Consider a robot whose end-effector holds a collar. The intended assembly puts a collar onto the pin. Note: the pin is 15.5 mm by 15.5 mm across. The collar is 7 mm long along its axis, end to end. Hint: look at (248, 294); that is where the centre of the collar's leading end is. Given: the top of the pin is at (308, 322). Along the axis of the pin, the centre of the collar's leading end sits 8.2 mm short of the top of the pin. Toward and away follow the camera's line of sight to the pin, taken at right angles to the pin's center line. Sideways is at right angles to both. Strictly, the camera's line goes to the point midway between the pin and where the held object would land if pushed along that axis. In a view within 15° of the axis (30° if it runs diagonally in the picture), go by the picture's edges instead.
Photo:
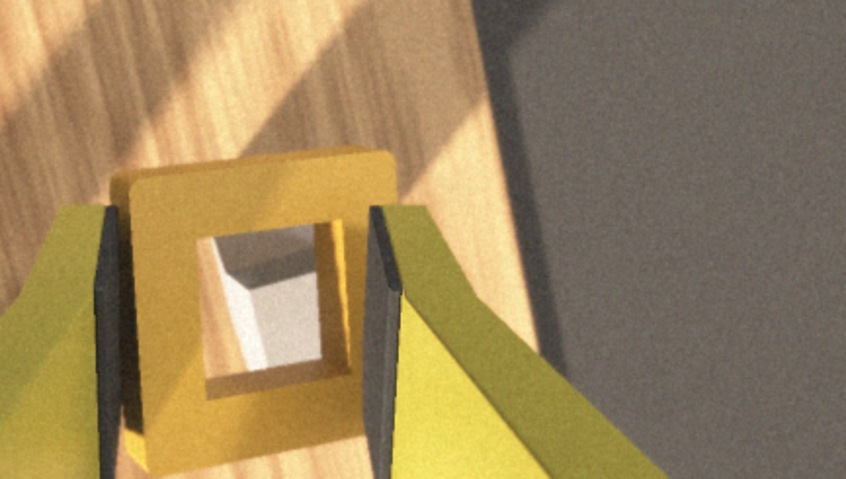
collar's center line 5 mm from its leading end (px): (267, 304)
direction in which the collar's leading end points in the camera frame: [-0.36, 0.01, 0.93]
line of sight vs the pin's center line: 29°
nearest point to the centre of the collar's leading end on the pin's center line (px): (324, 356)
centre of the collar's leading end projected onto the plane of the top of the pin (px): (236, 262)
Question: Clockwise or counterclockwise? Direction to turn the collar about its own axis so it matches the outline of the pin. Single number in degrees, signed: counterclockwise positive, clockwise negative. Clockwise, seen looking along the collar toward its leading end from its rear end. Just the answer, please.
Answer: +13
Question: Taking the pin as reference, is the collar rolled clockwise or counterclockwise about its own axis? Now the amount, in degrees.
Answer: clockwise, 13°
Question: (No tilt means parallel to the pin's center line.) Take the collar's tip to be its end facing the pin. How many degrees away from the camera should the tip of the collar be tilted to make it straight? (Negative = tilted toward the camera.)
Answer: -7°
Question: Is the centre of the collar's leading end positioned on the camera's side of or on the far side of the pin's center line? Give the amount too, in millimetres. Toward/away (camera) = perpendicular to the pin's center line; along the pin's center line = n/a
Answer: camera's side, 10.2 mm
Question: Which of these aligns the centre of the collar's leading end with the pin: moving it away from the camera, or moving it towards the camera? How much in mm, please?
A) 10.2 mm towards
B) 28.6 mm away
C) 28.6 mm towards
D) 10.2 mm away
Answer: D
